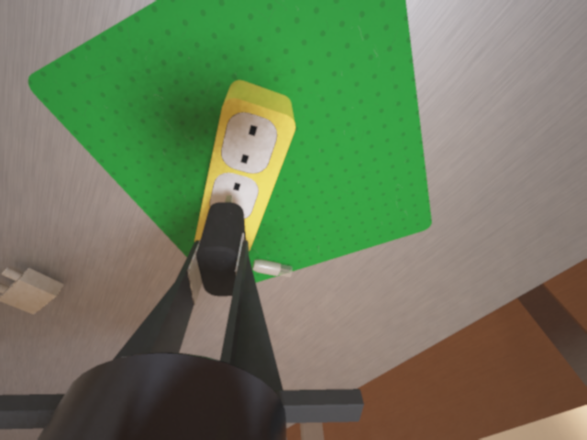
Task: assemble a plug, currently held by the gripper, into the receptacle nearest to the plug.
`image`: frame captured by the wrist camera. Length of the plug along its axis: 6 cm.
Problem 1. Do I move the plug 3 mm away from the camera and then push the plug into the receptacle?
No. Twist the plug 17.5° clockwise, as seen from its back end. Then make that move, and slide it straight in.
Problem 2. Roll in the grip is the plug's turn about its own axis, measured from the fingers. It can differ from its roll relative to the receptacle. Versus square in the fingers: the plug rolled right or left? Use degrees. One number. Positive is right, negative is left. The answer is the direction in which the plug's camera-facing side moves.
0.0
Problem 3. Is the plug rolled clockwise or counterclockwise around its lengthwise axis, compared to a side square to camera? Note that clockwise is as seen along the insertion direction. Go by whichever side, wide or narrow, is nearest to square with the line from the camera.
counterclockwise
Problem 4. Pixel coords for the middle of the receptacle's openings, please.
(233, 198)
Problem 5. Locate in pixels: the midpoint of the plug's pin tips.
(231, 211)
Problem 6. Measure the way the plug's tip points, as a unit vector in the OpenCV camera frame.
[-0.04, -0.64, 0.76]
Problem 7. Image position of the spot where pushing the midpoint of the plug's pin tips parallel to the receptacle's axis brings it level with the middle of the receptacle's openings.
(234, 194)
